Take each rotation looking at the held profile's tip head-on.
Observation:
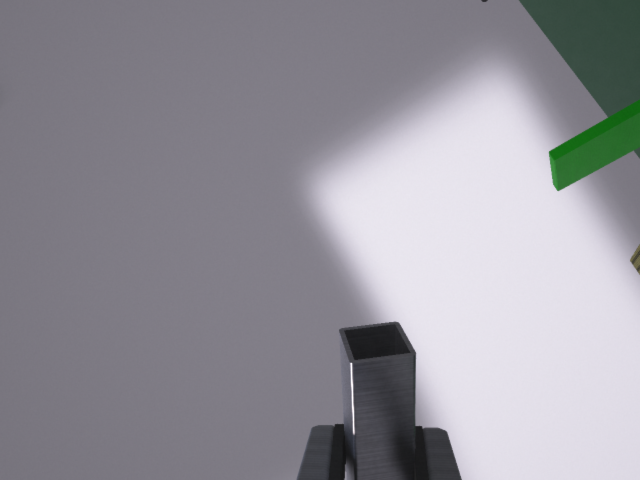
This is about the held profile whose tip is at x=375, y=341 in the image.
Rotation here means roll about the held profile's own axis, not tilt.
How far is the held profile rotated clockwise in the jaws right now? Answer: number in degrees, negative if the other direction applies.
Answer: -13.7
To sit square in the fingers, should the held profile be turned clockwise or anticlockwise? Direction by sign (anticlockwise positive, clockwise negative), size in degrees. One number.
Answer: -13.7
